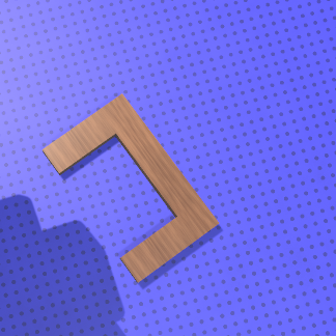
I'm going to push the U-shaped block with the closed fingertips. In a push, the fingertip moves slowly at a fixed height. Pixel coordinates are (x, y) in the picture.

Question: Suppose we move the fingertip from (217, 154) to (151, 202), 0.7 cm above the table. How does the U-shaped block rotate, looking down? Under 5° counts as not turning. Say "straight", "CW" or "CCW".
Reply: CW
